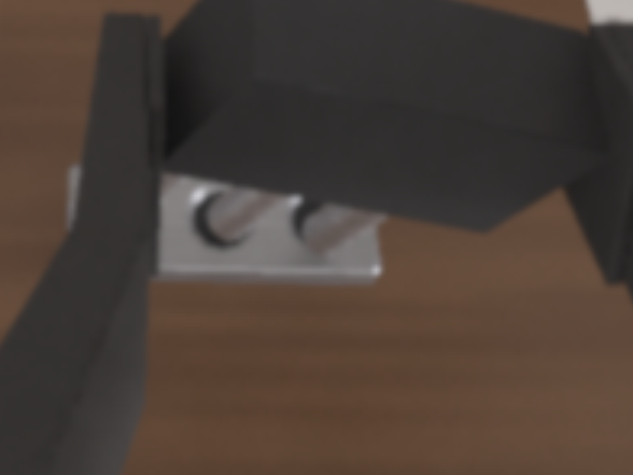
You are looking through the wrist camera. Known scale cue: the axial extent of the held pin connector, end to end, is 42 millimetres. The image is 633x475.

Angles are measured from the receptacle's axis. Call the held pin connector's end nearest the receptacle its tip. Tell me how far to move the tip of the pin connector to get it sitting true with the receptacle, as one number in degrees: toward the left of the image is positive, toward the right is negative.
-21°
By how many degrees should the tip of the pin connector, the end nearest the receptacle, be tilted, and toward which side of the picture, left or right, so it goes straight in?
21° to the right
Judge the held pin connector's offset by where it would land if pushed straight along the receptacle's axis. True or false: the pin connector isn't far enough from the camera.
True
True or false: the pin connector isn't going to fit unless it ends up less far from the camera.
False
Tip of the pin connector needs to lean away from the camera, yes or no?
Yes
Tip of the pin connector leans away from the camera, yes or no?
No
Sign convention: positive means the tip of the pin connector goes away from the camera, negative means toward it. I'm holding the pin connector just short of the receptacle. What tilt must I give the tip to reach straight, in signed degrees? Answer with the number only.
6
